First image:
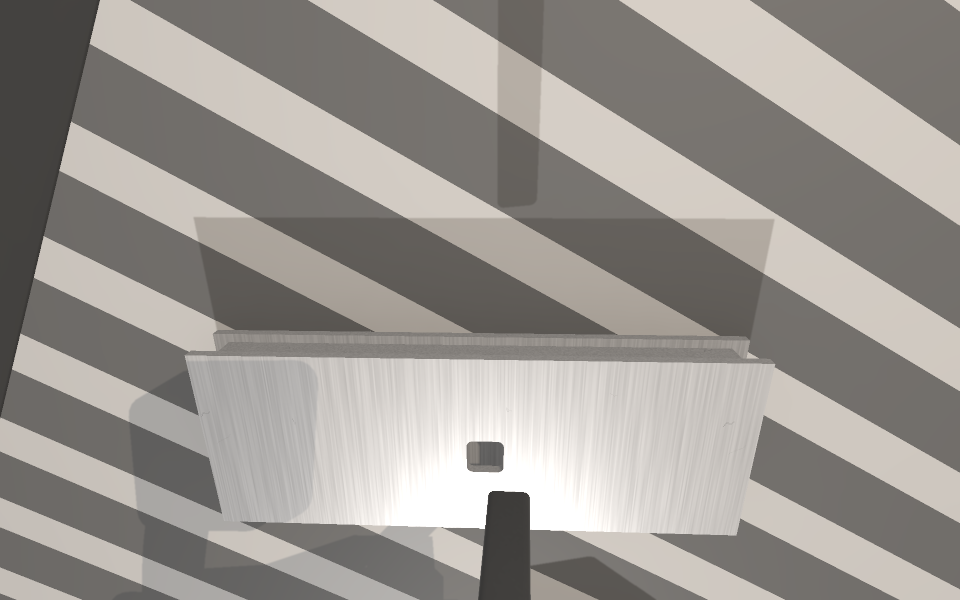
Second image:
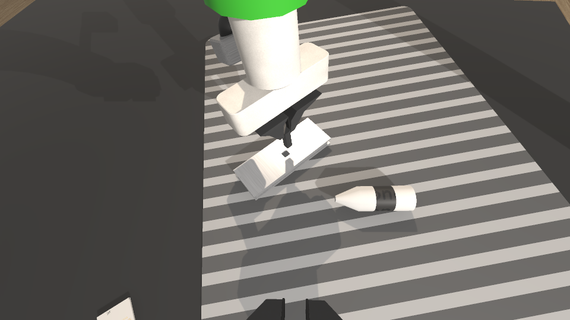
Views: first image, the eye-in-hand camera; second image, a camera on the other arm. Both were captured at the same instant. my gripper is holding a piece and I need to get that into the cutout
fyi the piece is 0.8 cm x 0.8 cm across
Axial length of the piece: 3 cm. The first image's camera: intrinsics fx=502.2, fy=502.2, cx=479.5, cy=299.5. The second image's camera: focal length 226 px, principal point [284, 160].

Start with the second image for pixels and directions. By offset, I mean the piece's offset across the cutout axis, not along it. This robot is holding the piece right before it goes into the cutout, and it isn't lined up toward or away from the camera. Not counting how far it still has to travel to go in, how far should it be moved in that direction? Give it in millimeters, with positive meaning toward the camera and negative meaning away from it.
+2.8 mm
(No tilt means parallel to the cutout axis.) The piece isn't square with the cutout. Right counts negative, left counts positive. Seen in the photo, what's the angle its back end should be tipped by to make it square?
-2°
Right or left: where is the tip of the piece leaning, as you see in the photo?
right
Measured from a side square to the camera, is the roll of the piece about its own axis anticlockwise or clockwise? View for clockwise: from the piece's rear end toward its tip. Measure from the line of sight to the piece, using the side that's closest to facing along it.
Anticlockwise
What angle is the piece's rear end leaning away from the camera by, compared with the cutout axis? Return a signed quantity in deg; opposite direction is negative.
-2
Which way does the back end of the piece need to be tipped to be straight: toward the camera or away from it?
The back end needs to be tipped away from the camera.
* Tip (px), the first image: [508, 507]
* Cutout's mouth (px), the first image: [485, 457]
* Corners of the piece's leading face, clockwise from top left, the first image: [488, 490], [529, 492], [529, 525], [488, 522]
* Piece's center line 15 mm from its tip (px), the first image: [505, 575]
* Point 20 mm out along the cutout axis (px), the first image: [481, 527]
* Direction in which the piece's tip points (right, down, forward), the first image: [0.09, -0.36, 0.93]
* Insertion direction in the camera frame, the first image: [0.04, -0.35, 0.93]
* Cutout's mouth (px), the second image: [285, 153]
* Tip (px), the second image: [287, 144]
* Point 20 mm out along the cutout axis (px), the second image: [284, 145]
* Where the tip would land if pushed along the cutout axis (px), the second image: [288, 151]
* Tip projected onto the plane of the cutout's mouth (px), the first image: [508, 457]
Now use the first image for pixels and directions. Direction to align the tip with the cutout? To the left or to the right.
Left
